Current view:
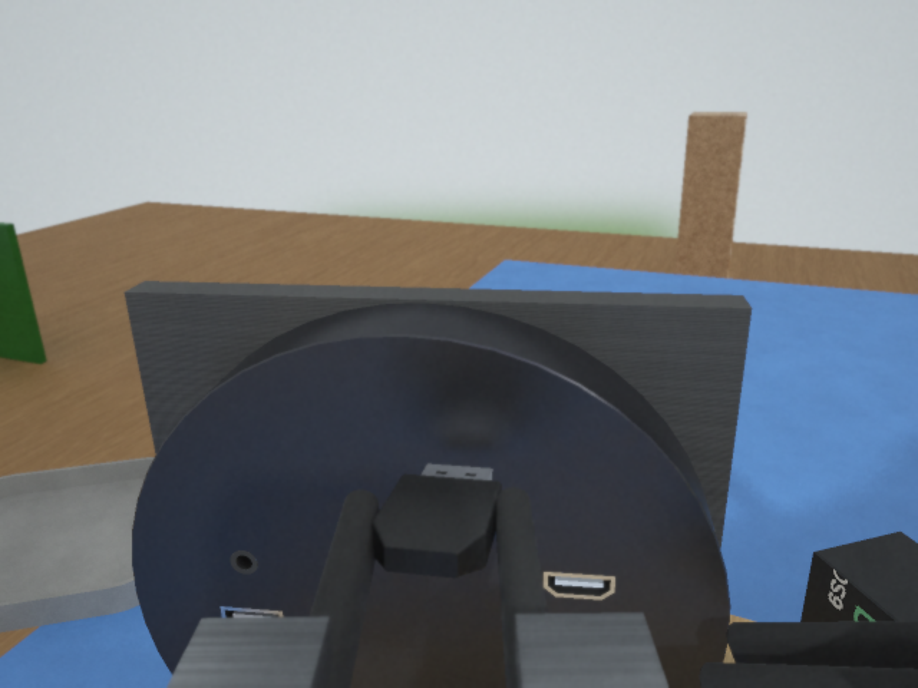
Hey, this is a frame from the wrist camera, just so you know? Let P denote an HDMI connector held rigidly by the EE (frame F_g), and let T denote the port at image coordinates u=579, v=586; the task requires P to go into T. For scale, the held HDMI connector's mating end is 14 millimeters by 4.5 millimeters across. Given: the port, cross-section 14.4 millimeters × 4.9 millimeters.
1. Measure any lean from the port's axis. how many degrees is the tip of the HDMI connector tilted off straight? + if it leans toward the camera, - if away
-7°

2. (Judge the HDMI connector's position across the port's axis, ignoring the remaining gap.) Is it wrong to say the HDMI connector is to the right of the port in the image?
Yes

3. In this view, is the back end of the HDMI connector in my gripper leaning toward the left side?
Yes

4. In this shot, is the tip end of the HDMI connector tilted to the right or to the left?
It's tilted to the right.

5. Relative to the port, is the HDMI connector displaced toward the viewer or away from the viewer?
Toward the viewer

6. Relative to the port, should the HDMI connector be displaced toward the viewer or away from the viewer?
Away from the viewer

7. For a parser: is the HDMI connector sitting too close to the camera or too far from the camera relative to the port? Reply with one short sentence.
It is too close to the camera.
